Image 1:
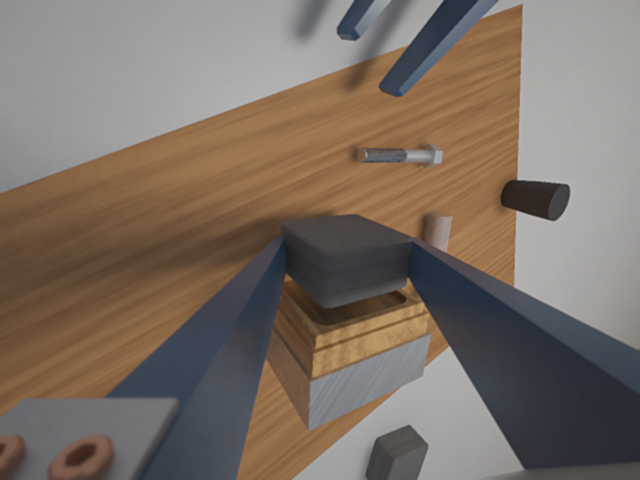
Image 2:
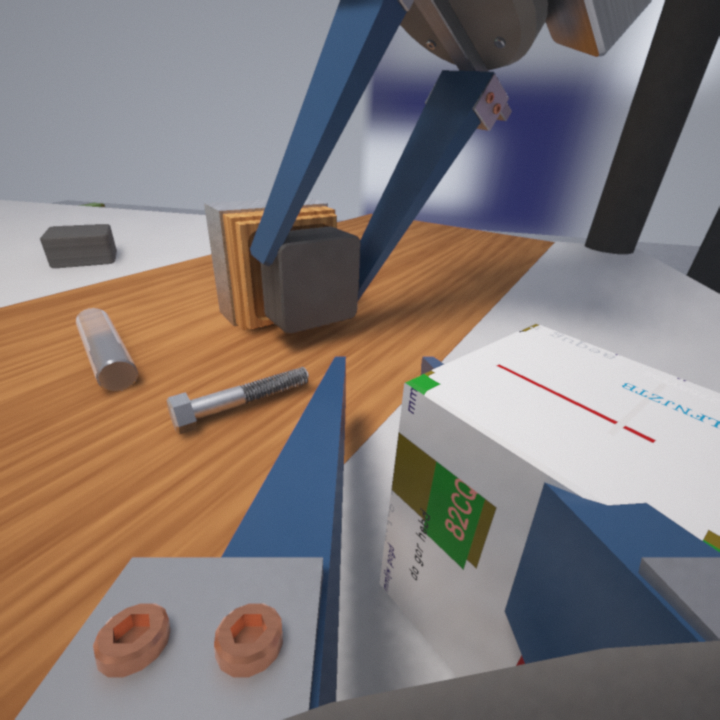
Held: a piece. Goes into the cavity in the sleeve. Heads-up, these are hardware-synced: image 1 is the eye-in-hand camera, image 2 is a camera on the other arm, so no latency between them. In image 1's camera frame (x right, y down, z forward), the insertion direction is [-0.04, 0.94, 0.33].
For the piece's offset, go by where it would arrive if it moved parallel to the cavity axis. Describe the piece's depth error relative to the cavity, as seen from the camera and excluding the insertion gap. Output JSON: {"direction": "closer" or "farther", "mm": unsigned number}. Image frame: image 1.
{"direction": "closer", "mm": 1.8}
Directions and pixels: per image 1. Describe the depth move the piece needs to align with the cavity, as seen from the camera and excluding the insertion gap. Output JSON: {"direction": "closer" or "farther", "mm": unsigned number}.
{"direction": "farther", "mm": 1.8}
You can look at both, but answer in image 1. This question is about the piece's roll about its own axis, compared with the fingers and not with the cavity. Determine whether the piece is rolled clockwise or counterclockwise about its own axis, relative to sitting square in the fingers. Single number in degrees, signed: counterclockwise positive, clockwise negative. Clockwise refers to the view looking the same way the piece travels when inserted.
30.0
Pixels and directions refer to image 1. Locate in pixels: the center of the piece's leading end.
(340, 276)
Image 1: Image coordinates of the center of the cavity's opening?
(338, 288)
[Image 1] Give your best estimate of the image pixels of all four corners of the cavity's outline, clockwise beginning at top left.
(271, 277), (350, 261), (412, 300), (319, 329)
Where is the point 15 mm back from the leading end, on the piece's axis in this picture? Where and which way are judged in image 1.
(342, 246)
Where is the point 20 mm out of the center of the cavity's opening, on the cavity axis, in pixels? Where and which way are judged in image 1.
(341, 249)
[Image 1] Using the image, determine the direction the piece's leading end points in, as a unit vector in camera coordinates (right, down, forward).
[-0.04, 0.94, 0.33]
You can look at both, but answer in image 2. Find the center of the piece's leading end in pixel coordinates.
(300, 272)
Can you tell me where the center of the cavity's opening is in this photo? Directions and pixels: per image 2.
(293, 272)
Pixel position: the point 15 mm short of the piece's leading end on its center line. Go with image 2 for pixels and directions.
(314, 280)
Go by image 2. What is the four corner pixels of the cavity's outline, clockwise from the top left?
(246, 231), (331, 222), (331, 305), (255, 322)
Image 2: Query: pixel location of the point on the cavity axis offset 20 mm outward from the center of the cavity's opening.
(311, 283)
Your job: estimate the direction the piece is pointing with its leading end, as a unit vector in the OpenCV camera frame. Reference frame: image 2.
[-0.57, -0.43, 0.70]
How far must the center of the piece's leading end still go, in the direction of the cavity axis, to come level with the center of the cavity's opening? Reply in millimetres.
7.1 mm
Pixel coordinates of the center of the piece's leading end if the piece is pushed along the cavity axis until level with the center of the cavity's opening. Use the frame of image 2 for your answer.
(294, 269)
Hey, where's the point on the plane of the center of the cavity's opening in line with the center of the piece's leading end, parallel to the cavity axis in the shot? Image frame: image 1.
(339, 290)
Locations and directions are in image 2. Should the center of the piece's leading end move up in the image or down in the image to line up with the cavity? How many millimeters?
1.8 mm down
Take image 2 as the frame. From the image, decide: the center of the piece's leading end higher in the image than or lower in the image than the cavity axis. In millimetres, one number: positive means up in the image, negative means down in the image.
1.8
